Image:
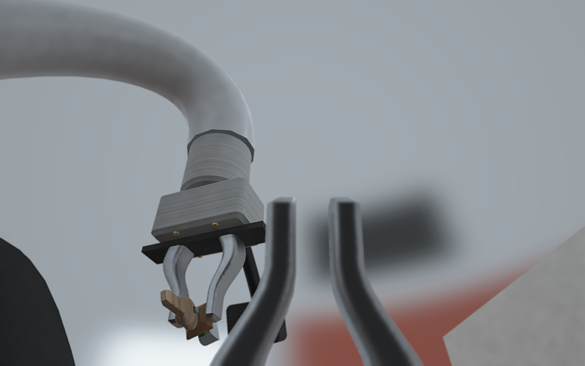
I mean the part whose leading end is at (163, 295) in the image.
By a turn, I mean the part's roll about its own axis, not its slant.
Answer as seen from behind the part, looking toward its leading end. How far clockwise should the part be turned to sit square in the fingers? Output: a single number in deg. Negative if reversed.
-17
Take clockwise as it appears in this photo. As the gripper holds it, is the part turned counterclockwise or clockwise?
Counterclockwise
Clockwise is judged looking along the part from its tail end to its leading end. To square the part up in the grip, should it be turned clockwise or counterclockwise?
Counterclockwise
